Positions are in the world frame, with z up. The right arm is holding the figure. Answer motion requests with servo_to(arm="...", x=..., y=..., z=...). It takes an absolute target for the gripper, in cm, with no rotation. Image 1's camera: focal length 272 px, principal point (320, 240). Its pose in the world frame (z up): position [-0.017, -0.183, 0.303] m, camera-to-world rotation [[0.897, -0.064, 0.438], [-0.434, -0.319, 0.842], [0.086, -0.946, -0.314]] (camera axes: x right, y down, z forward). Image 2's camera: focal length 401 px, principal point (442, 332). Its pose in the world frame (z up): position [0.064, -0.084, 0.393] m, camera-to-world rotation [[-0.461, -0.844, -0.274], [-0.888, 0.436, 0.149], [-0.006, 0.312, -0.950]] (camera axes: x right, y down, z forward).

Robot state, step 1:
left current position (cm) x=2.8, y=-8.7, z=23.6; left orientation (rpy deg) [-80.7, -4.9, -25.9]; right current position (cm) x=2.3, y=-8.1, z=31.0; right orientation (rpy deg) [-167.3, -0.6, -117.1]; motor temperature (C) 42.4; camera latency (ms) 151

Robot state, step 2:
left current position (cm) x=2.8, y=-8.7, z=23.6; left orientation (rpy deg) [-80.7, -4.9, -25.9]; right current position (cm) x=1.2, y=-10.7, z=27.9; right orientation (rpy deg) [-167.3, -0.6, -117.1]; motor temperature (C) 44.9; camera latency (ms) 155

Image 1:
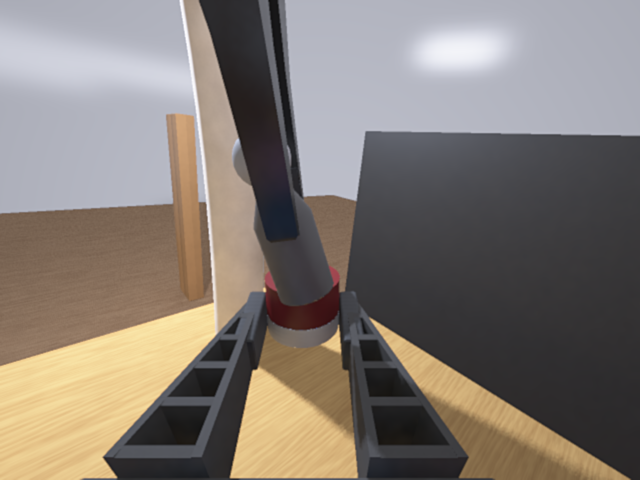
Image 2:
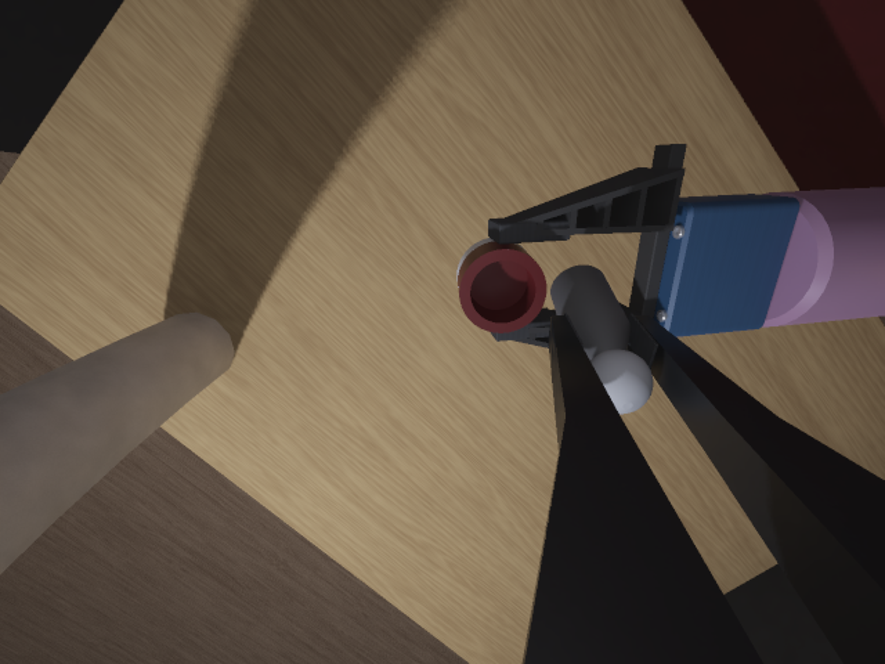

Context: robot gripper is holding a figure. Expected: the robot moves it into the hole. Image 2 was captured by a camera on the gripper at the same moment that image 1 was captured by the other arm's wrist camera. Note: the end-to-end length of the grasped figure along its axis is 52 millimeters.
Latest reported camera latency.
155 ms
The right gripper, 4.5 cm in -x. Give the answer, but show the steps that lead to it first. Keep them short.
Now at x=1.2, y=-10.7, z=27.9
Move by x=-4.5, y=0.0, z=0.0
x: 1.2 - 4.5 = -3.3
y: -10.7 + 0.0 = -10.7
z: 27.9 + 0.0 = 27.9
=> servo_to(arm="right", x=-3.3, y=-10.7, z=27.9)
